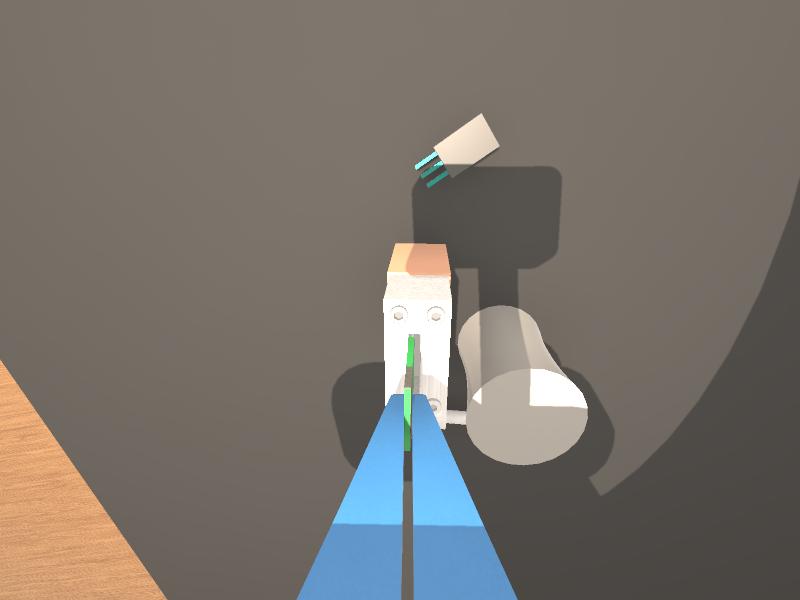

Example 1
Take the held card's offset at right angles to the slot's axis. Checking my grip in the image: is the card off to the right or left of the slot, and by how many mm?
Left, 1.0 mm
